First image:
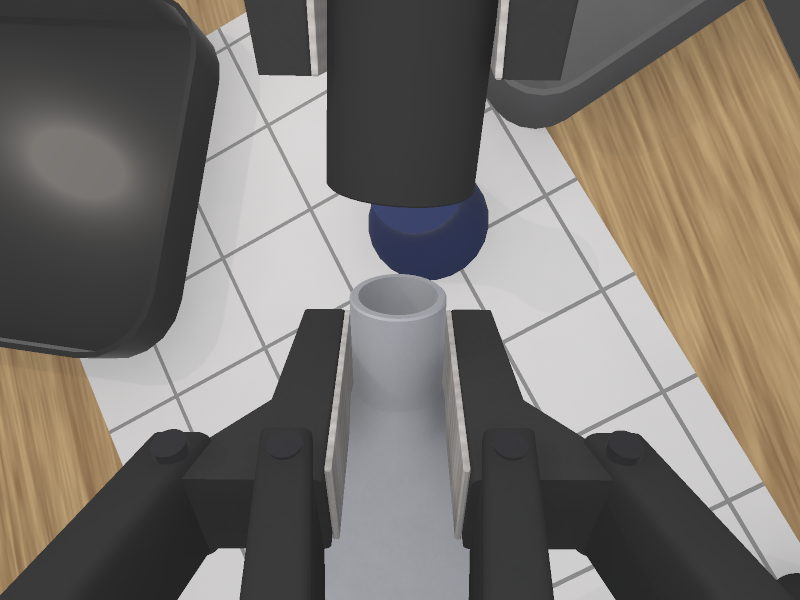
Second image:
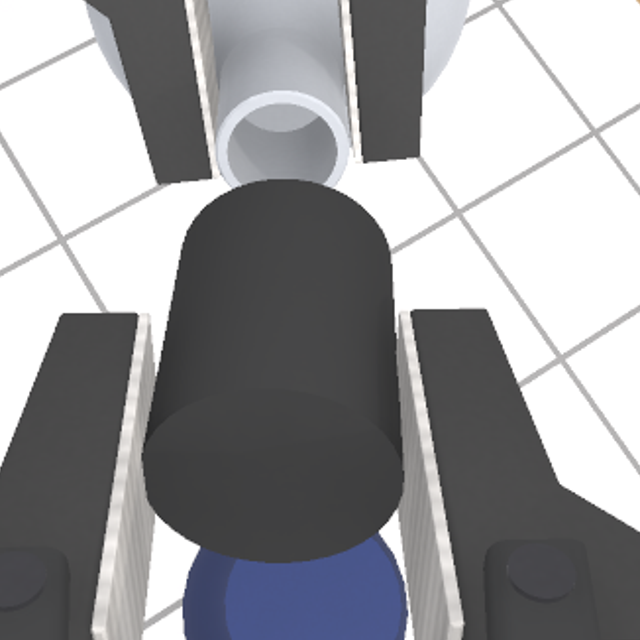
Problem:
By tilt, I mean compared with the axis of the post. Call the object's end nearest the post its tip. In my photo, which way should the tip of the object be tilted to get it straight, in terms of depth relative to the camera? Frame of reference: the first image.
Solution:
Away from the camera

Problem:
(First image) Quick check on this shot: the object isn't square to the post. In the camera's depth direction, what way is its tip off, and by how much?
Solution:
Toward the camera, 2°

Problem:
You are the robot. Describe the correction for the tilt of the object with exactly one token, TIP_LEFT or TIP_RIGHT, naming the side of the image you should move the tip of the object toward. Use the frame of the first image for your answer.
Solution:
TIP_RIGHT

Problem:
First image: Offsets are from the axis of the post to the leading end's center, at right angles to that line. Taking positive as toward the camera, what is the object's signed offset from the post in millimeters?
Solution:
-4 mm

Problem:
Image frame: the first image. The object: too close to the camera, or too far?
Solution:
Too far

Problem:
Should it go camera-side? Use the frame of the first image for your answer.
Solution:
Yes.
